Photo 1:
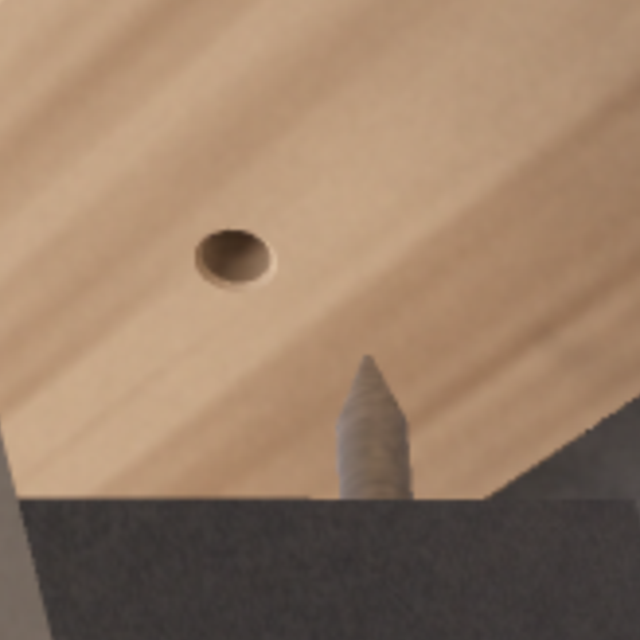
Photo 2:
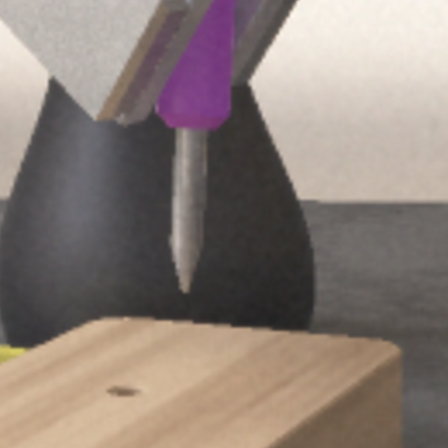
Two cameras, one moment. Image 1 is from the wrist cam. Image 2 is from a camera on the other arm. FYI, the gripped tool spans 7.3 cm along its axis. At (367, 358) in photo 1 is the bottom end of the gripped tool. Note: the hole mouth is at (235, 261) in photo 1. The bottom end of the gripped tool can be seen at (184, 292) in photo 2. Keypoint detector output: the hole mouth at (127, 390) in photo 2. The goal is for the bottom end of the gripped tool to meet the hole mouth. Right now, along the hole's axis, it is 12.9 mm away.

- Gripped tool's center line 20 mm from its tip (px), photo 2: (190, 154)
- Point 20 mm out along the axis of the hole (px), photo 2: (121, 254)
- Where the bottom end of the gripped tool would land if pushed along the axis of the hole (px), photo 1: (378, 233)
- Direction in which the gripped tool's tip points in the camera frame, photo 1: [-0.10, -0.67, 0.73]
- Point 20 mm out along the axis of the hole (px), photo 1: (206, 461)
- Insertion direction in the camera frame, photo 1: [0.00, -0.71, 0.70]
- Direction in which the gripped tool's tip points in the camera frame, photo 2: [-0.07, 0.97, 0.24]
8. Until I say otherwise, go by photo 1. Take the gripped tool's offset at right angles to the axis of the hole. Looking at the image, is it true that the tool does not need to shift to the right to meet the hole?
Yes
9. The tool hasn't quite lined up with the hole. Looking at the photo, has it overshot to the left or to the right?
It has overshot to the right.
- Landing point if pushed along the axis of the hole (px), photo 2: (187, 377)
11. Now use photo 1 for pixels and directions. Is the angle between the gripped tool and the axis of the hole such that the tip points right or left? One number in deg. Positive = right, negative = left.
-5.3
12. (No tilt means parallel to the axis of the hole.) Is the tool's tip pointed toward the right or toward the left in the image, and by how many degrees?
Toward the left, 5.3°
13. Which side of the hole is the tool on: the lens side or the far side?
the lens side
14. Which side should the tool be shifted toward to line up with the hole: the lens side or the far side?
the far side
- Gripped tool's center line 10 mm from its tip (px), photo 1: (373, 459)
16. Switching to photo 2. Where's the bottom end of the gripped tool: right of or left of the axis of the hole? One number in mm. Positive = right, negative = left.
8.8
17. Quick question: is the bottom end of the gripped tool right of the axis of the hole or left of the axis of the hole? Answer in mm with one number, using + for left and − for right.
-8.8
